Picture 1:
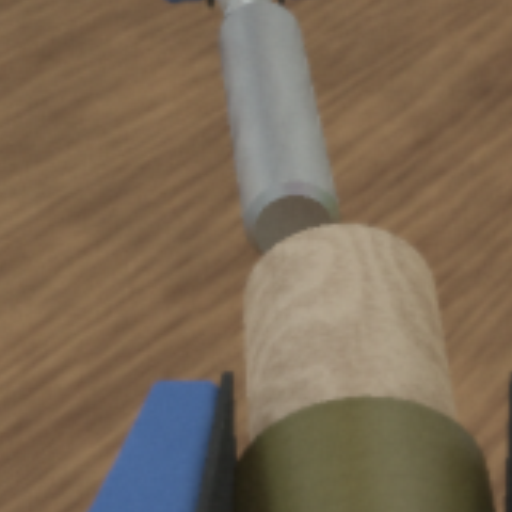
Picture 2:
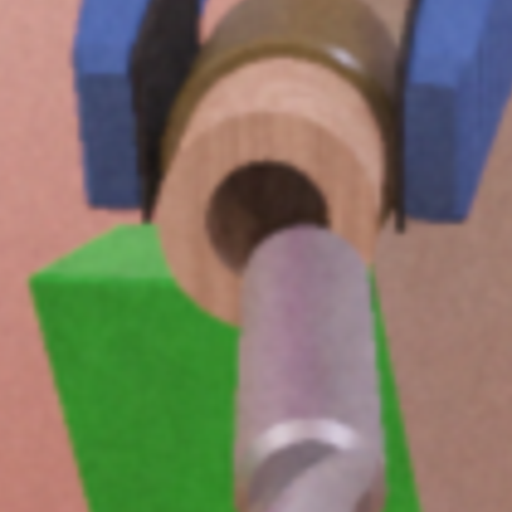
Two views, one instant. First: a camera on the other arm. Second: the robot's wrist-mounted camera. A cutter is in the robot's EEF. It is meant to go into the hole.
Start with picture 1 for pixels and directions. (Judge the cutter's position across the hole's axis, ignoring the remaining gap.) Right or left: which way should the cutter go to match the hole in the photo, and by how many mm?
Right, 3 mm
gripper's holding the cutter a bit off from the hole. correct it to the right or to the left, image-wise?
to the right
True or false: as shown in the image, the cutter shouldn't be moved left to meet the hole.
True
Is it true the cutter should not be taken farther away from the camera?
Yes
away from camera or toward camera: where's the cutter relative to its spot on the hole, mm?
away from camera, 1 mm
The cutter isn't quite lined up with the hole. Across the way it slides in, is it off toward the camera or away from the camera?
away
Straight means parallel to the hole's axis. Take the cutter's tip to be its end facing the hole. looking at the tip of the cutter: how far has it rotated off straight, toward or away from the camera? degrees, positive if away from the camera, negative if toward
-4°
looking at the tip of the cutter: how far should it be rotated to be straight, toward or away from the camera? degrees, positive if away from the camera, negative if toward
+4°
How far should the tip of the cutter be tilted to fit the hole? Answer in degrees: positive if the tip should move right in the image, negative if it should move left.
-3°
